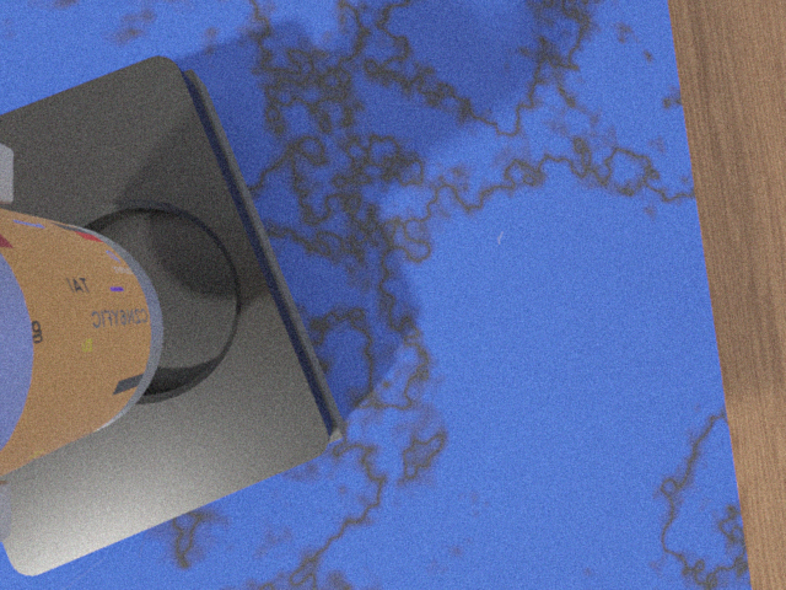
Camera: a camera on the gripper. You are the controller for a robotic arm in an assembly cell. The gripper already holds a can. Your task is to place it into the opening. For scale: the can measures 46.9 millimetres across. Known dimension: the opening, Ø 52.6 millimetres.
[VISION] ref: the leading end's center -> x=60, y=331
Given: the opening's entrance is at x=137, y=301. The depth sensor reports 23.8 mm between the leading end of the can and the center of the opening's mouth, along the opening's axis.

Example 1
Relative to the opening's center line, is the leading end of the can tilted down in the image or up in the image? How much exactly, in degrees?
0°
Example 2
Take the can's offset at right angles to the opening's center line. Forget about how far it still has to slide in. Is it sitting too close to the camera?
No
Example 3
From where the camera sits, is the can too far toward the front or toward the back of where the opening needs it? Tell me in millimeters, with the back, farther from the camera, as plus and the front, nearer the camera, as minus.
+4.7 mm
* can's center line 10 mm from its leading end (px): x=25, y=335
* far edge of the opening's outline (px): x=40, y=307
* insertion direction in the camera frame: [-0.03, 0.01, 1.00]
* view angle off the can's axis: 35°
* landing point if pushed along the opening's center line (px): x=121, y=325
